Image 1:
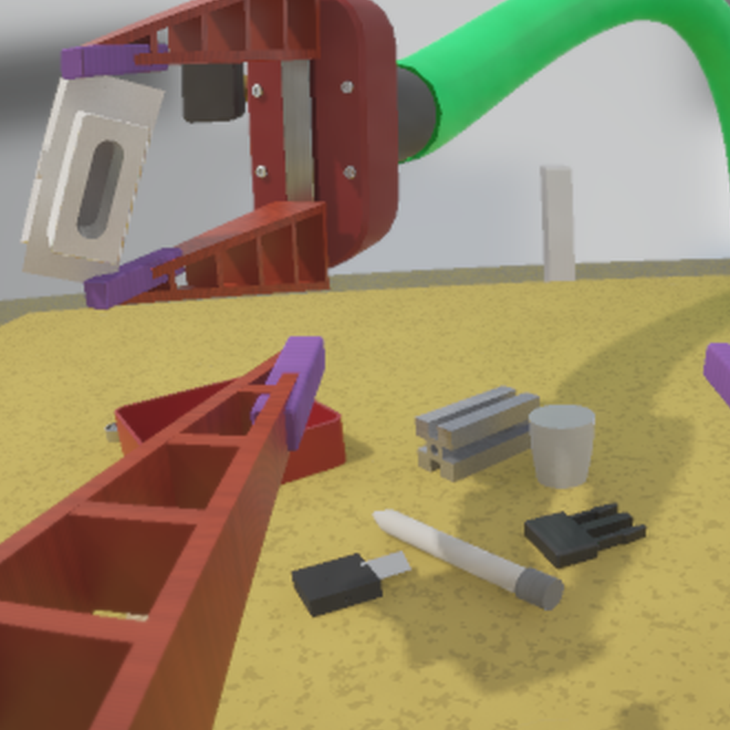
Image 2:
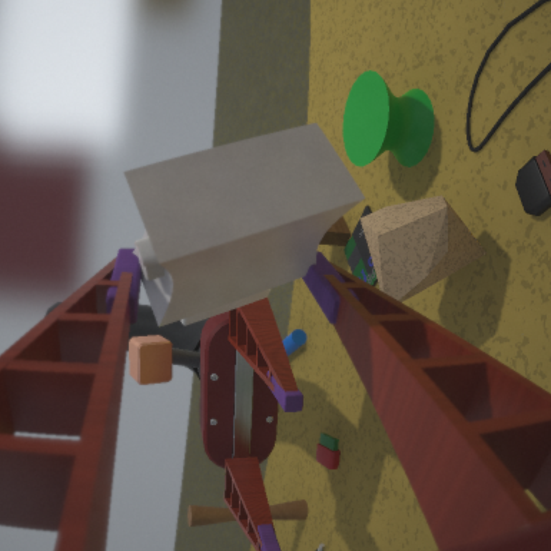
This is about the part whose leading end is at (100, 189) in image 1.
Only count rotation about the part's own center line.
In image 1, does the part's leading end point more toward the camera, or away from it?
Toward
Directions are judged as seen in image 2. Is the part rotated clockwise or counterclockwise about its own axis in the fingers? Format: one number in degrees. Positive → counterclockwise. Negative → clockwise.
20
